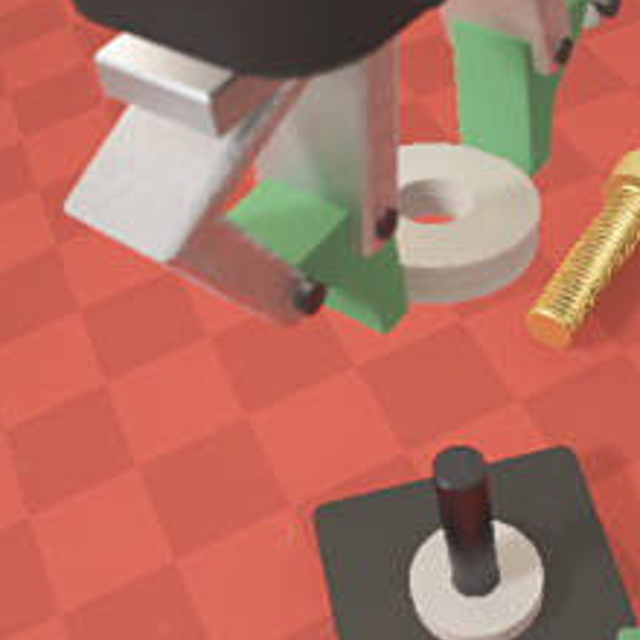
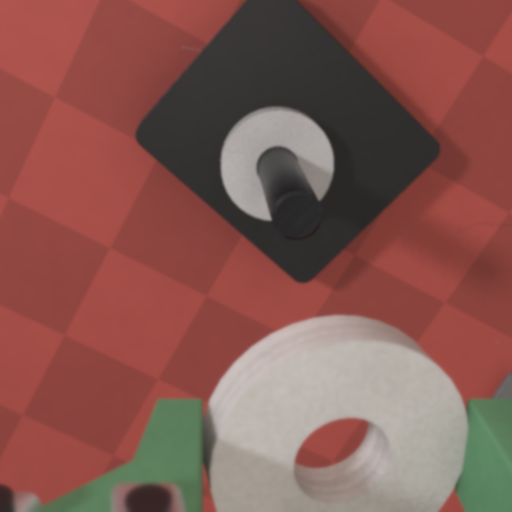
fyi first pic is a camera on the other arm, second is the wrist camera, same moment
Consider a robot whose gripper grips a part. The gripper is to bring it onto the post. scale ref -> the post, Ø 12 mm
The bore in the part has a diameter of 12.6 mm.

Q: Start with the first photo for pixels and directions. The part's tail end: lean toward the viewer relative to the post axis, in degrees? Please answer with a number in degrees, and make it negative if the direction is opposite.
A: -7
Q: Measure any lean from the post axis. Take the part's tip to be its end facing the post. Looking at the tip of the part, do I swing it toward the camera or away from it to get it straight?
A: Away
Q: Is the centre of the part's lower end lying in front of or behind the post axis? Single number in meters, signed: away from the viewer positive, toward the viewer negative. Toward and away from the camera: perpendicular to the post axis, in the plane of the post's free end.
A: -0.0081
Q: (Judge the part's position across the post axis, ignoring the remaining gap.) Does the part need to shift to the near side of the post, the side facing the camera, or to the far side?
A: far
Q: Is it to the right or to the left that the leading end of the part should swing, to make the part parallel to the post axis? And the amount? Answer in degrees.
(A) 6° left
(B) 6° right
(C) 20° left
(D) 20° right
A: B
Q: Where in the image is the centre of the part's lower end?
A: (432, 238)
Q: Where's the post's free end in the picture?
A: (458, 465)
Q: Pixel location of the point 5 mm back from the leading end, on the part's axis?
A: (432, 212)
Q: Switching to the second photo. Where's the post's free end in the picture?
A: (297, 216)
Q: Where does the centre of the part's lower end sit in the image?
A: (323, 428)
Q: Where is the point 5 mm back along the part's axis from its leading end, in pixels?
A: (336, 450)
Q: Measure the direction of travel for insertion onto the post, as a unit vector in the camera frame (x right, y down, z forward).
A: [0.00, -0.34, 0.94]
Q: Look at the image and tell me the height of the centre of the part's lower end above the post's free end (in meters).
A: 0.0758
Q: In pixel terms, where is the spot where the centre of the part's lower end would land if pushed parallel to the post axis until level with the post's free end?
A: (273, 242)
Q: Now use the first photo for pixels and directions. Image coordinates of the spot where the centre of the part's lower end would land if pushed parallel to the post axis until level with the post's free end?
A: (468, 495)
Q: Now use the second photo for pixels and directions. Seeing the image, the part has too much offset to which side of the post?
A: The left
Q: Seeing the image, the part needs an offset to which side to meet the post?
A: The right
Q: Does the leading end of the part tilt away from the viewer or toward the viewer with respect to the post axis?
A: Toward
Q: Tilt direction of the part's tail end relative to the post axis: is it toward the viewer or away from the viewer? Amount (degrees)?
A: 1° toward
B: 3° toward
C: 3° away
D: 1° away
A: C
